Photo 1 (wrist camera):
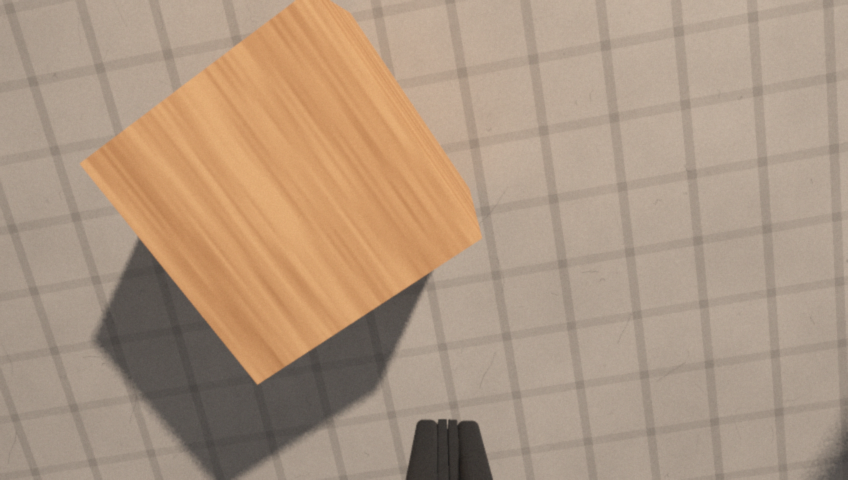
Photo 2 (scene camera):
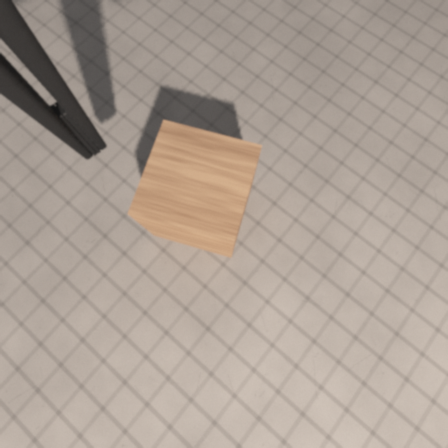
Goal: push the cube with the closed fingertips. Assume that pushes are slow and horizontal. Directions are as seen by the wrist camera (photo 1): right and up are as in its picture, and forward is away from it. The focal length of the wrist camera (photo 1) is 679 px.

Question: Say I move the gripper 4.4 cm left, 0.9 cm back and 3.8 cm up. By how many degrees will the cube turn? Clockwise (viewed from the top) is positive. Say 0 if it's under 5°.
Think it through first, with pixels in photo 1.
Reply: The push goes from [447, 434] to [262, 285].
In photo 1, it goes mostly left.
The center of mass is at [308, 178]. Projected to the push's height, it's at [295, 189].
The push's line passes below the center of mass.
Pushing left, below the center of mass, turns it clockwise.
Answer: 27

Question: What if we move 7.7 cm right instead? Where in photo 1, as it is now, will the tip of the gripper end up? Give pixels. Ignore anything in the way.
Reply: [753, 433]
